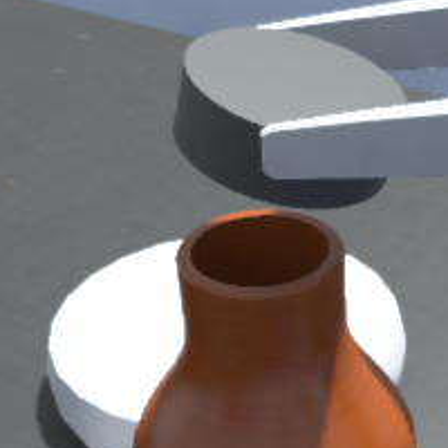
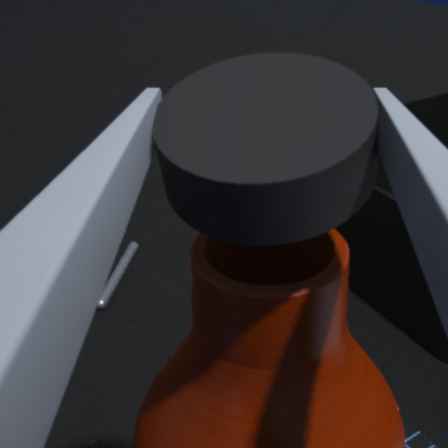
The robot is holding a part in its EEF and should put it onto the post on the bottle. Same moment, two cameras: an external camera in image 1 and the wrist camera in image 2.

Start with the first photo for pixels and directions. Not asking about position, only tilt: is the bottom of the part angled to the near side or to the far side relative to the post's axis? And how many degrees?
far side, 4°

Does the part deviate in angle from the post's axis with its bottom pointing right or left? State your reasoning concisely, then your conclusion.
Bottom at (281, 149)
10 mm back along its center line: (294, 95)
If it were straight, that would be at (278, 93)
The difference has a component of 15.5 px right
At about 6.06 px/mm, that's 15.5 / 6.06 = 2.6 mm
Its top leans asin(2.6 / 10) = 15° that way, so its bottom points left
Final answer: left

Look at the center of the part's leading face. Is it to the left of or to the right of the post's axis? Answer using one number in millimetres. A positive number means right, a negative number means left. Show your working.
Bottom at (281, 149), post at (260, 249)
Gap along the axis ≈ 19.0 mm
Pushed straight on, it lands at (287, 246)
Its miss has a component of 27.7 px right
Scale that way ≈ 5.56 px/mm
Offset = 27.7 / 5.56 = 5.0 mm
Final answer: 5.0

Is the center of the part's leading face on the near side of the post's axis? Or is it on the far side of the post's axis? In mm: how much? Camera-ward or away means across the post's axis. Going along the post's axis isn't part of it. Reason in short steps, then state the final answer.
The first photo: bottom at (281, 149), post at (260, 249)
The second photo: bottom at (270, 168), post at (269, 246)
Let g be the gap along the axis, d the offset away from the first photo's camera, and s the offset to the right in the first photo
s ≈ 5.0 mm
In the first photo it looks 16.7 mm out along the axis: 0.86 g + 0.5 d - 0.01 s = 16.7
In the second photo it looks 0.1 mm across the axis (right is positive): 1.0 d - 0.09 s = 0.1
Solving: g = 19.2 mm, d = 0.5 mm
Final answer: far side, 0.5 mm
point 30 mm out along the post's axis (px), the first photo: (247, 90)
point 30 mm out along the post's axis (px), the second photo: (269, 99)
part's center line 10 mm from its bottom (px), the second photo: (265, 122)
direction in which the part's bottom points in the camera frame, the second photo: [0.09, 0.84, 0.54]
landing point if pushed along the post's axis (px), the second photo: (270, 261)

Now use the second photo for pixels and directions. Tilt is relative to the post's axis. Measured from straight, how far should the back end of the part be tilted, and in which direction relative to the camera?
14°, away from the camera

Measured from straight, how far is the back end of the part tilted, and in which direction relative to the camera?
14°, toward the camera
